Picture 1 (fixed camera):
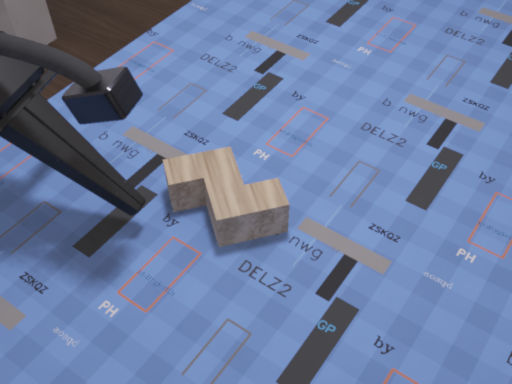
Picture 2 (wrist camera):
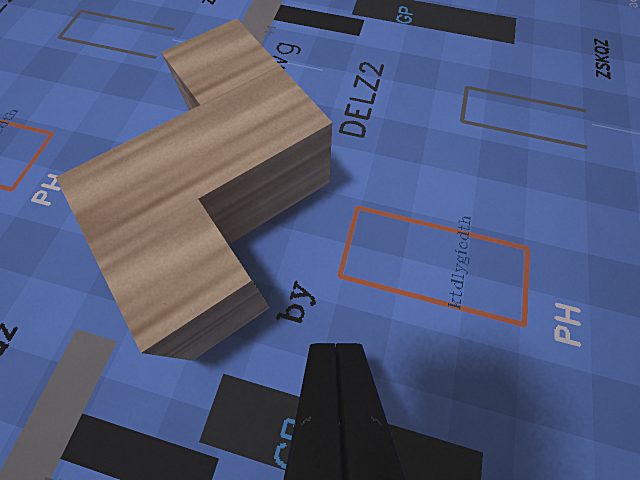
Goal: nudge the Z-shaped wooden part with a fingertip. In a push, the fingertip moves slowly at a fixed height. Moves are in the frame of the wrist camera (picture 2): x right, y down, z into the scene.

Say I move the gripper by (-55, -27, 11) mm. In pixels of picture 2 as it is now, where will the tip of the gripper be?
(141, 250)

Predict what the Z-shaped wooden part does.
It slides, and turns clockwise by about 35° (seen from above).

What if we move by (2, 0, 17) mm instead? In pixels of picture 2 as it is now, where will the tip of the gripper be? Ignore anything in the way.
(339, 337)

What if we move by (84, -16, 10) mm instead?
(633, 287)
